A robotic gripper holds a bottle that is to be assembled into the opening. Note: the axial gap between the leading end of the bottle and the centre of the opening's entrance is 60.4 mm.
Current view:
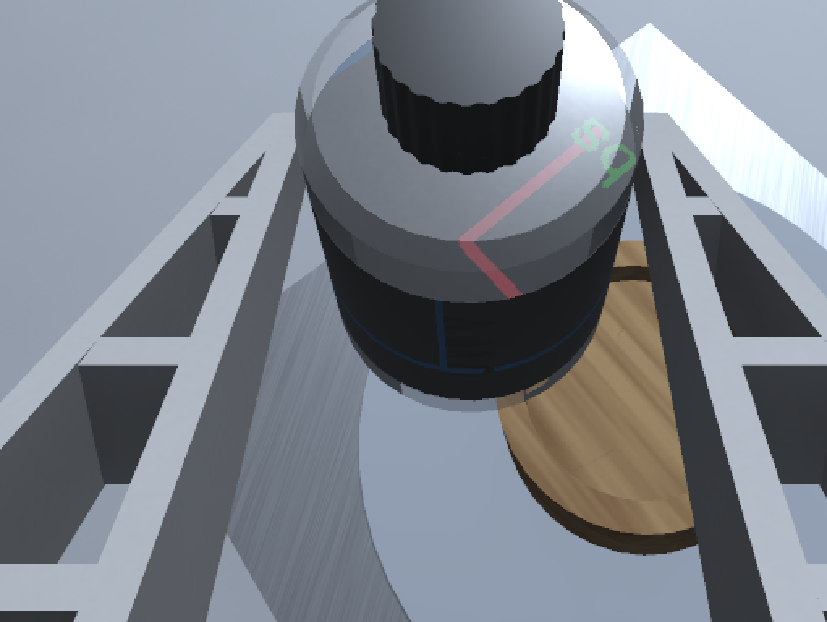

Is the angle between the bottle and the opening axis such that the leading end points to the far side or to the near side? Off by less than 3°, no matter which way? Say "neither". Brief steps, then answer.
Leading end at x=471, y=281
50 mm back along its center line: x=469, y=66
If it were straight, that would be at x=414, y=74
The difference has a component of 3.4 px to the far side
At about 8.86 px/mm, that's 3.4 / 8.86 = 0.4 mm
Its back end leans asin(0.4 / 50) = 0° that way
=> neither

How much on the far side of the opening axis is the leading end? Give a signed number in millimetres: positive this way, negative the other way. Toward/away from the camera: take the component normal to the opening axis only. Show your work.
Leading end at x=471, y=281, opening at x=638, y=375
Gap along the axis ≈ 60.4 mm
Pushed straight in, it lands at x=508, y=415
Its miss has a component of 28.0 px to the near side
Scale that way ≈ 5.78 px/mm
Offset = 28.0 / 5.78 = 4.8 mm
=> -4.8

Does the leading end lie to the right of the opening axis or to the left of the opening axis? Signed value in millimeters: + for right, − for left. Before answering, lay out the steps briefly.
Leading end at x=471, y=281, opening at x=638, y=375
Gap along the axis ≈ 60.4 mm
Pushed straight in, it lands at x=508, y=415
Its miss has a component of 133.3 px left
Scale that way ≈ 5.64 px/mm
Offset = 133.3 / 5.64 = 23.6 mm
=> -23.6

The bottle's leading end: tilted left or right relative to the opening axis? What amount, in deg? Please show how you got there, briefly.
Leading end at x=471, y=281
50 mm back along its center line: x=469, y=66
If it were straight, that would be at x=414, y=74
The difference has a component of 54.9 px right
At about 10.58 px/mm, that's 54.9 / 10.58 = 5.2 mm
Its back end leans asin(5.2 / 50) = 6° that way, so its leading end points left
=> Left, 6°

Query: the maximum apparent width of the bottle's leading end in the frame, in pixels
233 px

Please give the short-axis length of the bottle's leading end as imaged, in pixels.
221 px

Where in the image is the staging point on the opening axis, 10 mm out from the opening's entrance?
x=639, y=356

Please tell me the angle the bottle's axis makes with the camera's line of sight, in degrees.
23°

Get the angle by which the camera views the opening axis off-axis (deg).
18°

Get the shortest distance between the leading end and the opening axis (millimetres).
24.1 mm

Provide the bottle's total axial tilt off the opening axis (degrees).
6°
